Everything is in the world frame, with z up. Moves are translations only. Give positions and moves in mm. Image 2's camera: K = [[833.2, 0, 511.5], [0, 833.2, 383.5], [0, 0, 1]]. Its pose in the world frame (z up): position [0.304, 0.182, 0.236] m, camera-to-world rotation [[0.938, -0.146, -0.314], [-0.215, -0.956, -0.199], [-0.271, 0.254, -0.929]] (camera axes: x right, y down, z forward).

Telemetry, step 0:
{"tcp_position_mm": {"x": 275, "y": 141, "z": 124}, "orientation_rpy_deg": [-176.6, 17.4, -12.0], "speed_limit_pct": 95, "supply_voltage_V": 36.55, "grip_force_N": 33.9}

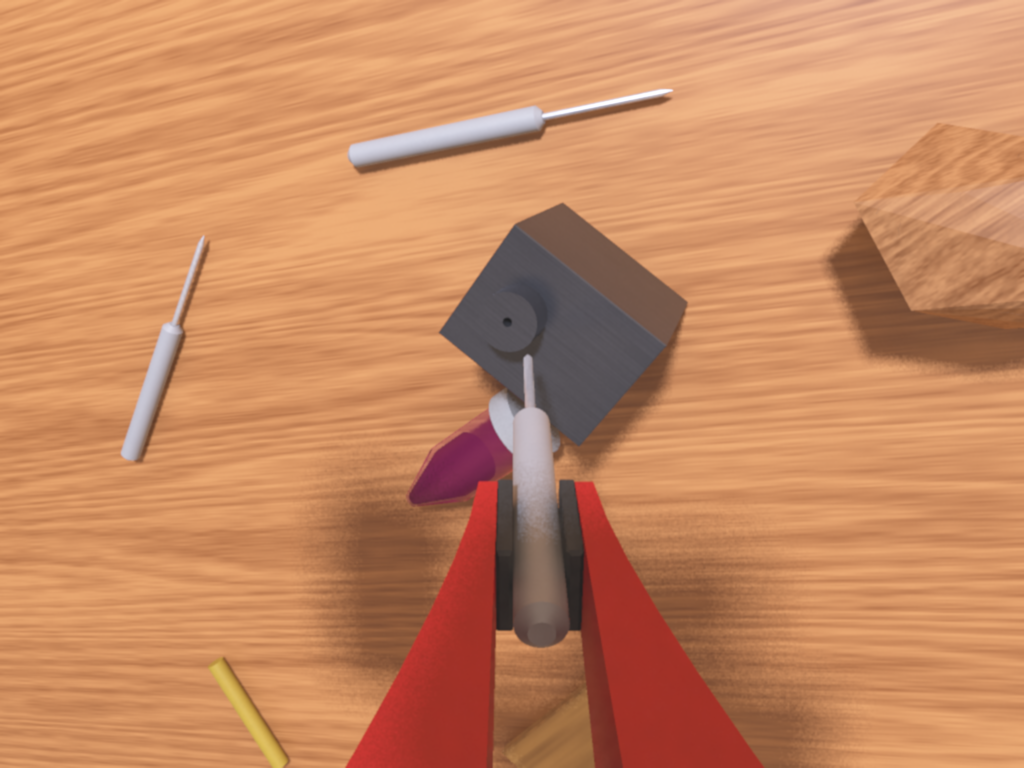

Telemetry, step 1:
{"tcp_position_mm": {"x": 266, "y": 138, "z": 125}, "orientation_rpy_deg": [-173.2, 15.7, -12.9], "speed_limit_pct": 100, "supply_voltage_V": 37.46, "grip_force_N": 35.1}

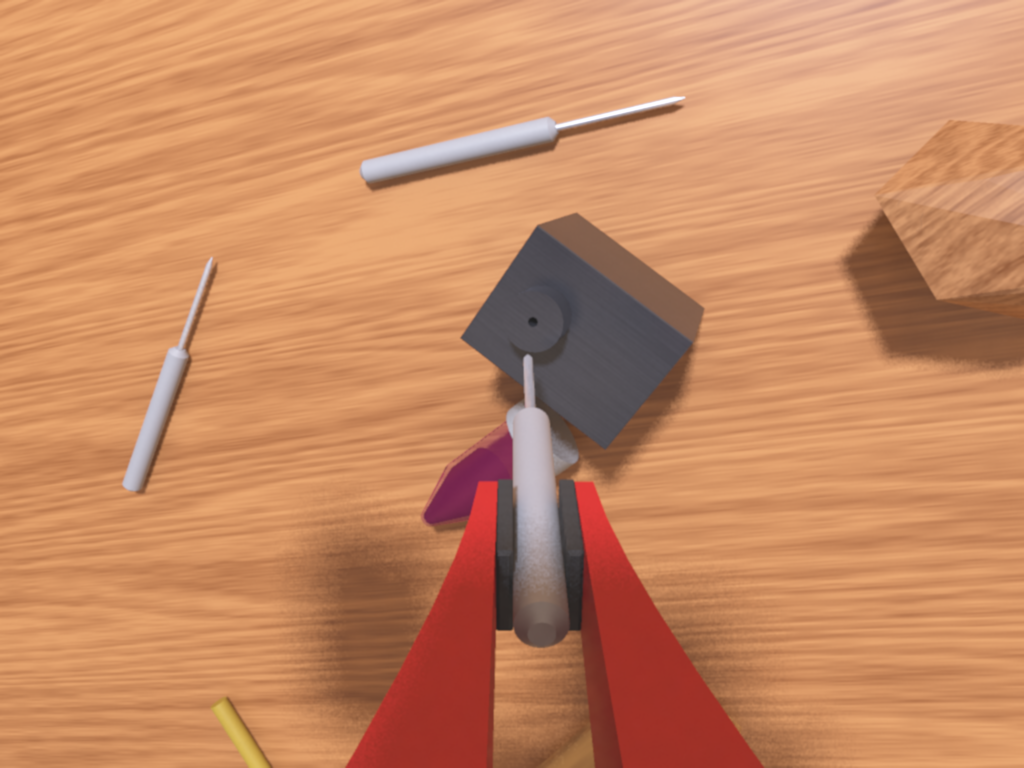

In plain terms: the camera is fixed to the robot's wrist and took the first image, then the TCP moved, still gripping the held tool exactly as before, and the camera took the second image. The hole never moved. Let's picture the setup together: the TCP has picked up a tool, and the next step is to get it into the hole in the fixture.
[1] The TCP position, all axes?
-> {"x": 266, "y": 138, "z": 125}

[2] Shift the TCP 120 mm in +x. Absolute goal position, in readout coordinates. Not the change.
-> {"x": 386, "y": 138, "z": 125}
